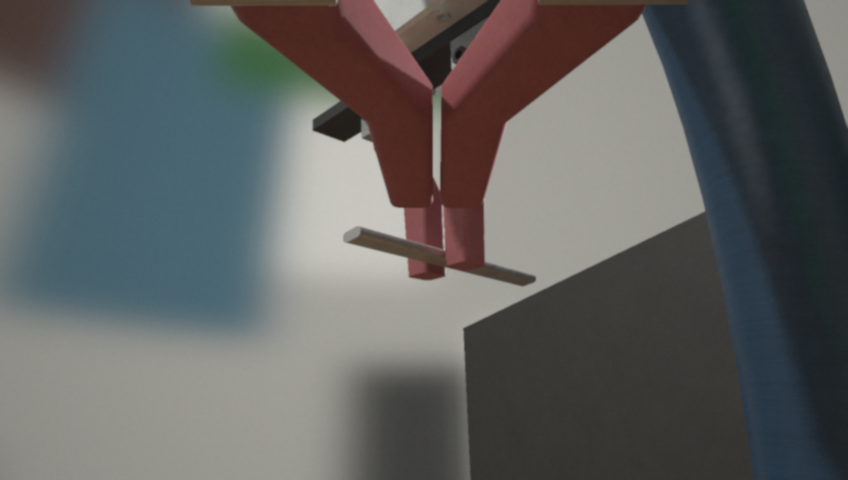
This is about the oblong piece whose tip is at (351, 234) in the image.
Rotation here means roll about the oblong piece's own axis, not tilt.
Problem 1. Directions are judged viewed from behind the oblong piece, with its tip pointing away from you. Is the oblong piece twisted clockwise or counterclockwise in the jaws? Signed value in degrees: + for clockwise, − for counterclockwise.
7

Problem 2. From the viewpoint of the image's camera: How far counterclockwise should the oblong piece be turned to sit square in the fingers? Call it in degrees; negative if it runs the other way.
-7
